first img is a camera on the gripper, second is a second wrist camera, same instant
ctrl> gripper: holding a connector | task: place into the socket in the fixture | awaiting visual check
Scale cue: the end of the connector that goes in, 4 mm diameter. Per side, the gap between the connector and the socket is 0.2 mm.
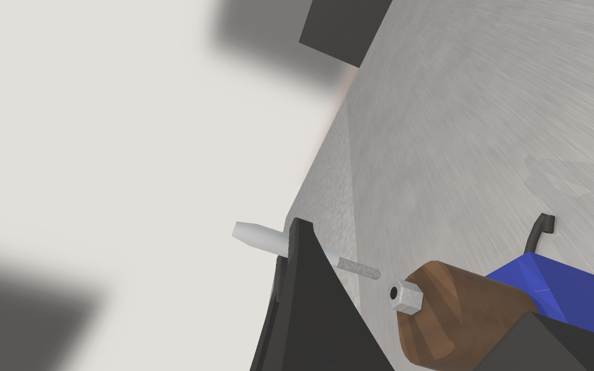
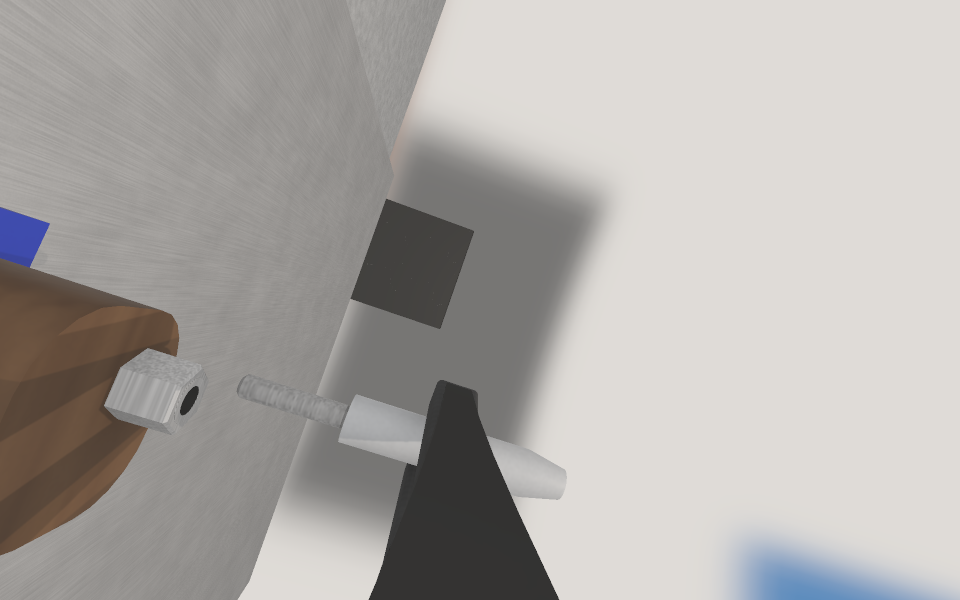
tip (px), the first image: (378, 275)
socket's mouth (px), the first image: (393, 293)
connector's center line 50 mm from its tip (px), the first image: (252, 234)
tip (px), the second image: (241, 384)
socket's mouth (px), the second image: (189, 400)
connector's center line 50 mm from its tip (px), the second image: (524, 473)
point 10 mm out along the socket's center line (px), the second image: (256, 421)
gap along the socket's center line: 0.0038 m
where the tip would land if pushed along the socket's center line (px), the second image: (218, 377)
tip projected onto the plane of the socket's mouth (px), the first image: (387, 278)
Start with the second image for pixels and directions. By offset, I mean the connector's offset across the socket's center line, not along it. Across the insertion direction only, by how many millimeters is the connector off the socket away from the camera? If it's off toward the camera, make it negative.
+6.4 mm
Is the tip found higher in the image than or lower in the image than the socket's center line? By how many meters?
higher, 0.0044 m
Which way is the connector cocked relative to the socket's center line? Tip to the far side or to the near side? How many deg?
0.0°
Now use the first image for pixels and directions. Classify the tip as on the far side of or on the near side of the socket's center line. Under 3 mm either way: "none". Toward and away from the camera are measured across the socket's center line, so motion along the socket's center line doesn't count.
far side
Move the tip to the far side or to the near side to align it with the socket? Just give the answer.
near side
